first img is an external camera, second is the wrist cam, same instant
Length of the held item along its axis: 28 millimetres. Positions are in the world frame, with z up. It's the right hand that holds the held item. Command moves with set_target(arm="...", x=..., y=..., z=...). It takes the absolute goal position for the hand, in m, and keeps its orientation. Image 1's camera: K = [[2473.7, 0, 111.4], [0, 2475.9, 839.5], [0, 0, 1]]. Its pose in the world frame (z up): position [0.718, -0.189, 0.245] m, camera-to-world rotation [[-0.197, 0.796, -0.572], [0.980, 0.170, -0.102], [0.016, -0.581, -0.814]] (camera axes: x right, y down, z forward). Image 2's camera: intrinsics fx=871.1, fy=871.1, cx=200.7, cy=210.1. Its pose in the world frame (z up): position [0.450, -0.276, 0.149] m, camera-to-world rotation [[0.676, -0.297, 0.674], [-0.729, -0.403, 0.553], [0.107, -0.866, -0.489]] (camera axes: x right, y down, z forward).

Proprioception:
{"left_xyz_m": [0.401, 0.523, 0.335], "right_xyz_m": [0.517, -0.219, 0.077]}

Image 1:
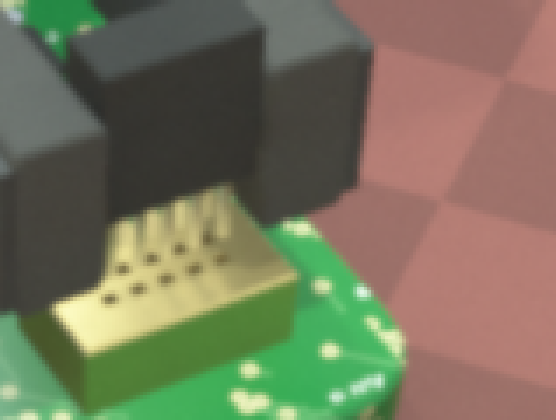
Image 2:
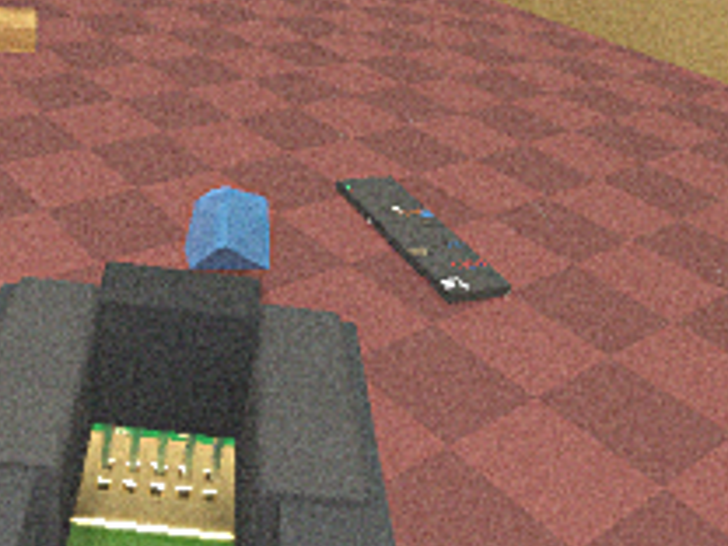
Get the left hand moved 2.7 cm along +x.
set_target(arm="left", x=0.428, y=0.523, z=0.335)
